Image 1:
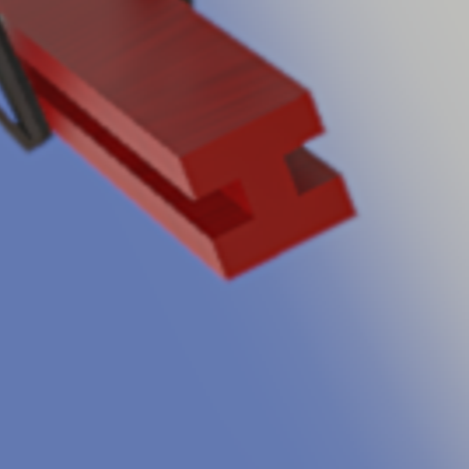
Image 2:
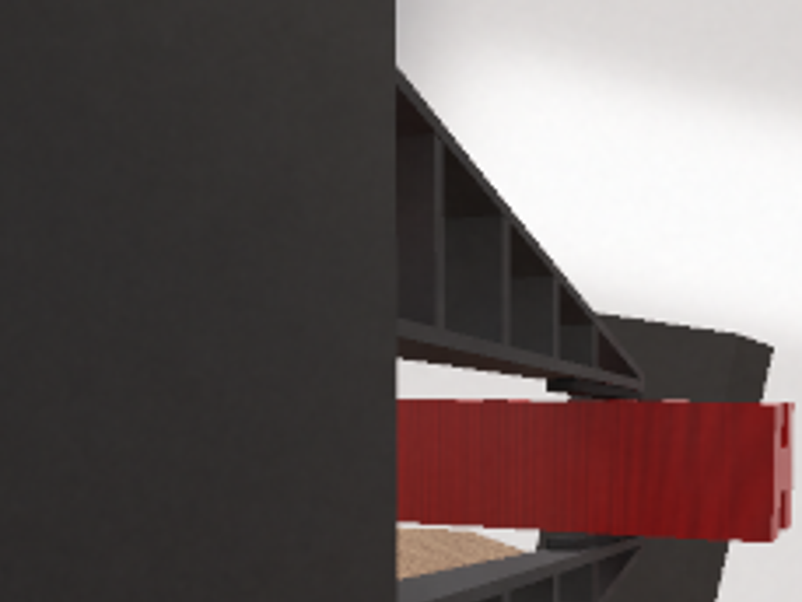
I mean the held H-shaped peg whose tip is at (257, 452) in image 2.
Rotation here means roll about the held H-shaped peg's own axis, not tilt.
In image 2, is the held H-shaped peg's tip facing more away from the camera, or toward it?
away
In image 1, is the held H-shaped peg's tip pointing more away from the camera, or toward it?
toward
